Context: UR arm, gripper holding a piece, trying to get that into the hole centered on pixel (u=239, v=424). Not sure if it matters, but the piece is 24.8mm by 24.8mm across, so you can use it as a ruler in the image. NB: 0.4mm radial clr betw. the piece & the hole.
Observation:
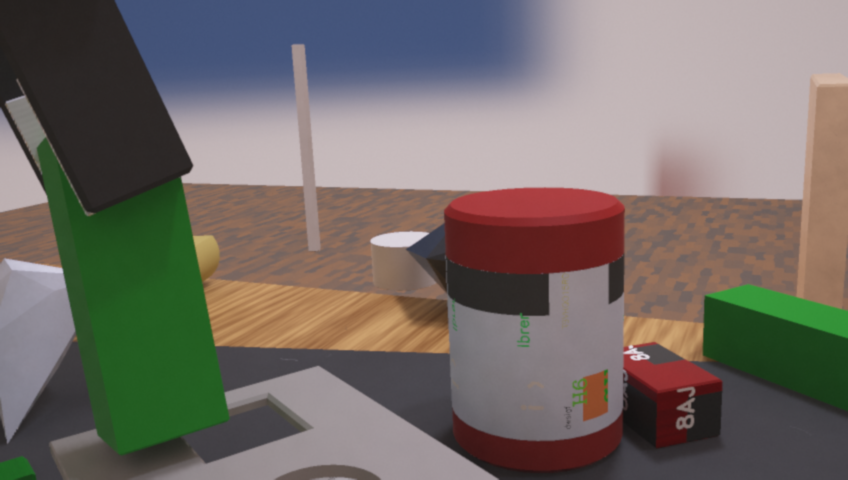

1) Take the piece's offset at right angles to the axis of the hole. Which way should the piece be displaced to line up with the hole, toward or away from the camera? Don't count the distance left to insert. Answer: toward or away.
away
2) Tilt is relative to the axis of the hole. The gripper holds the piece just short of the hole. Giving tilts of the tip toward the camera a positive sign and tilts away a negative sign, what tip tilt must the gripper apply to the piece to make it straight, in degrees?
-11°
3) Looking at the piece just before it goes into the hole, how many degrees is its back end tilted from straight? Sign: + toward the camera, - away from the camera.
-11°
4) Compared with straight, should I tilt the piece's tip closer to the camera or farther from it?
Farther from the camera.
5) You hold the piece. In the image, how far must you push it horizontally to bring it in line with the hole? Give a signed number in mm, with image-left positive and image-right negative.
-17.7 mm
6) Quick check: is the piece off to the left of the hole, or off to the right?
It's off to the left.
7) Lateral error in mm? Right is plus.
-17.7 mm
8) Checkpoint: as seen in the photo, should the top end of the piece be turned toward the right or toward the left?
right
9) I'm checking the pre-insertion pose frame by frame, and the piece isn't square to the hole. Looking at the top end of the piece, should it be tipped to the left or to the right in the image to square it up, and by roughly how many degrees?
To the right, about 4°
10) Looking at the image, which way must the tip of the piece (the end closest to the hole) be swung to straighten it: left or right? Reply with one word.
left
